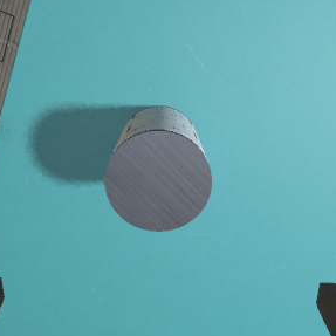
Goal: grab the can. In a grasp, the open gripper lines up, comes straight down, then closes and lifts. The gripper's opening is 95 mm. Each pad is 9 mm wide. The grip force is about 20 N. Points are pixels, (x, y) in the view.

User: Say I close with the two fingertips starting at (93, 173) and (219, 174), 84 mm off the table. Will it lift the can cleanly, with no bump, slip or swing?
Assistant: Yes
